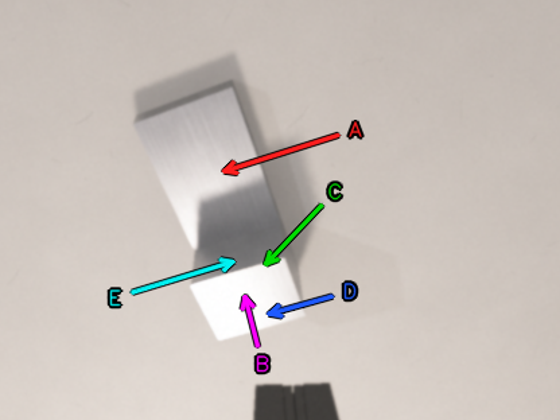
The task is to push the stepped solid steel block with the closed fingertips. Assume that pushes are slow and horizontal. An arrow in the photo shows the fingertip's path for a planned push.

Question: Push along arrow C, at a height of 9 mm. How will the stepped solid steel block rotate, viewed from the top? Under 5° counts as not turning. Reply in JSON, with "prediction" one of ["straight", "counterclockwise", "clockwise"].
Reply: {"prediction": "clockwise"}
